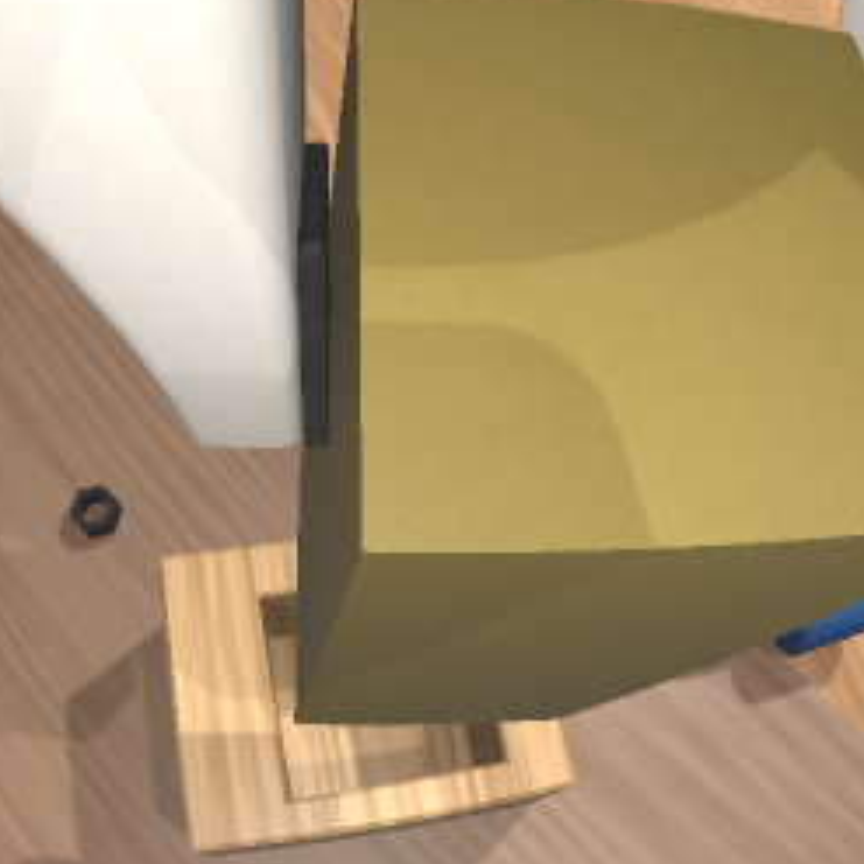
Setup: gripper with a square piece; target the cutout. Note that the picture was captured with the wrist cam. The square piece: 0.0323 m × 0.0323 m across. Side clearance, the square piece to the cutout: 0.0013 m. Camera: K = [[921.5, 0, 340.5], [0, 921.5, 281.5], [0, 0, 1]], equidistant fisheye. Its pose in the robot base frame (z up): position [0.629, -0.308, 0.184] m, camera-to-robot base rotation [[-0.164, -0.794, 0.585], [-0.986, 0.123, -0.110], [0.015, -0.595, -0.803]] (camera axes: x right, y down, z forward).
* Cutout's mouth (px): (379, 679)
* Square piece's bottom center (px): (426, 597)
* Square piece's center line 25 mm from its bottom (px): (467, 543)
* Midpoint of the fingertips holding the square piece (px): (582, 381)
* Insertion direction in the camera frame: [-0.02, 0.60, 0.80]
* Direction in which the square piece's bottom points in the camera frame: [-0.08, 0.53, 0.84]
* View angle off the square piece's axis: 16 degrees
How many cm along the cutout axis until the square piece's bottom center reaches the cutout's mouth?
Hard to tell when looking along the axis: about 3.20 to 4.80 cm. A look from the side would settle it.
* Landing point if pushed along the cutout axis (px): (402, 665)
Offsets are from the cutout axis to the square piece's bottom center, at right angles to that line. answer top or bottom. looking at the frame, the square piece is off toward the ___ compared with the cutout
top
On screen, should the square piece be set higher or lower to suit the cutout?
lower
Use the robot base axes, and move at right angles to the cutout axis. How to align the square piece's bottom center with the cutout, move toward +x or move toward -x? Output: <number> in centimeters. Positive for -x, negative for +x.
+0.18
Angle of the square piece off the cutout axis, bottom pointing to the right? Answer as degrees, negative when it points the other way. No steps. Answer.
-4
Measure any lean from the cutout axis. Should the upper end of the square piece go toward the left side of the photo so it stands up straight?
Yes
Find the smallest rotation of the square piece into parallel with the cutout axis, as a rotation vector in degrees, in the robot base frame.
[-3, 5, 0]
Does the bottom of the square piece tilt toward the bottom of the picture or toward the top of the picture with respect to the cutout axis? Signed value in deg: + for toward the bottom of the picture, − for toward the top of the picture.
-4
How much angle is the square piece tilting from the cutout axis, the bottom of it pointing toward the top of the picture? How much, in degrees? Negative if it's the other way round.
+4
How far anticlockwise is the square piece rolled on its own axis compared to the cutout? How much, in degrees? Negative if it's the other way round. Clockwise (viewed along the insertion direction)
-9
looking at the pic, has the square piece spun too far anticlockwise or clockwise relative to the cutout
clockwise
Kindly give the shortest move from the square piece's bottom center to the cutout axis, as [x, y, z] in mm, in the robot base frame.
[-1.8, 4.2, 0.0]
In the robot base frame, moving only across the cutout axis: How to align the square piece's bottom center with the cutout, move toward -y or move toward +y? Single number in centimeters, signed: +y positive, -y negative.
+0.42
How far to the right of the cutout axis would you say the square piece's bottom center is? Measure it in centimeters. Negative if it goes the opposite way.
+0.39
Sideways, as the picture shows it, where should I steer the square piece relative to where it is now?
Further left
